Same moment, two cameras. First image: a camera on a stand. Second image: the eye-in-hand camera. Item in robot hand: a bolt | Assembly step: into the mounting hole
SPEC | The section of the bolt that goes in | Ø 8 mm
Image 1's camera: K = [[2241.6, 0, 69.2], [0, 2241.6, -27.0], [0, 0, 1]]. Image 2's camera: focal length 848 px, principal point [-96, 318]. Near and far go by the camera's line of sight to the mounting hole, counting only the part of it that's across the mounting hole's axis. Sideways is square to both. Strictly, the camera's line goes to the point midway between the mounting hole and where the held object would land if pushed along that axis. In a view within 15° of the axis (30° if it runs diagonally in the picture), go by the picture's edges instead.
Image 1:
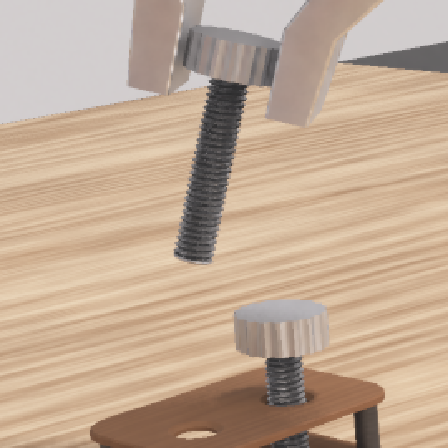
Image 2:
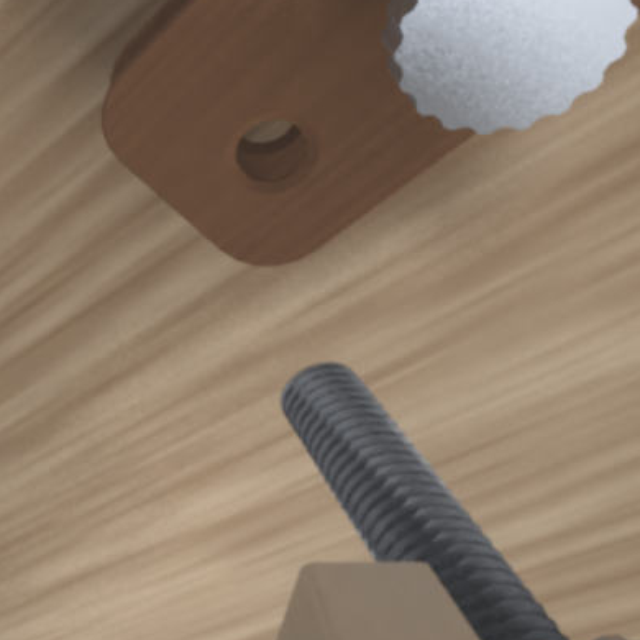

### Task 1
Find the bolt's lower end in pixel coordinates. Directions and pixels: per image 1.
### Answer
[192, 259]
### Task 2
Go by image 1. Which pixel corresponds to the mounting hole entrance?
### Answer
[195, 429]
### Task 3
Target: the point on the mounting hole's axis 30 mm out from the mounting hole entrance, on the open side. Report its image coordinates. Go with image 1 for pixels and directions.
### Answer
[183, 280]
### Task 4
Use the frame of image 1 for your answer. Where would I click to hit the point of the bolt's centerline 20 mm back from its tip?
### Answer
[213, 158]
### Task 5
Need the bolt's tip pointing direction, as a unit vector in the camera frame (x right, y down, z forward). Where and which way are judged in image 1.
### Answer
[-0.19, 0.97, 0.12]
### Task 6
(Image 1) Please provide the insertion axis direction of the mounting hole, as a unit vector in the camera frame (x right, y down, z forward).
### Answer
[0.08, 0.99, 0.09]
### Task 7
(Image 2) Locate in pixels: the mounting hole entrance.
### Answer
[271, 154]
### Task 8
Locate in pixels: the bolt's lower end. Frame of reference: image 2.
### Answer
[318, 392]
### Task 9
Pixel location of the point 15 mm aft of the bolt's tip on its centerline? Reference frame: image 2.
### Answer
[392, 497]
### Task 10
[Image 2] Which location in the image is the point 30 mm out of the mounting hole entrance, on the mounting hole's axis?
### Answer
[293, 263]
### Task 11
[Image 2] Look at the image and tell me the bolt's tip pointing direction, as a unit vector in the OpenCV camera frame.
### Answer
[0.00, -0.52, 0.86]
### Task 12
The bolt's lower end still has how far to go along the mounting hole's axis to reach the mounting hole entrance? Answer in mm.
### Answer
36.6 mm
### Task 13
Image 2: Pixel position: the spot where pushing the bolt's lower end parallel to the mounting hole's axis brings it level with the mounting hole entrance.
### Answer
[285, 230]
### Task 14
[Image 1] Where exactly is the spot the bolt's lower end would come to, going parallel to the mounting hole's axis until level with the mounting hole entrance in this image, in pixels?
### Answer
[207, 446]
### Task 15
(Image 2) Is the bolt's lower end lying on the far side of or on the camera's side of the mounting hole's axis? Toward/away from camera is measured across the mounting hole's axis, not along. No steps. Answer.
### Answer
Far side
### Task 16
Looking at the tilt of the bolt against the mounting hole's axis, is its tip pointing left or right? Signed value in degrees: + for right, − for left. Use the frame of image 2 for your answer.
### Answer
-15
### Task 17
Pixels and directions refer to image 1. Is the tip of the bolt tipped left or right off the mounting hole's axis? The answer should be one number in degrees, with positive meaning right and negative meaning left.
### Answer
-16
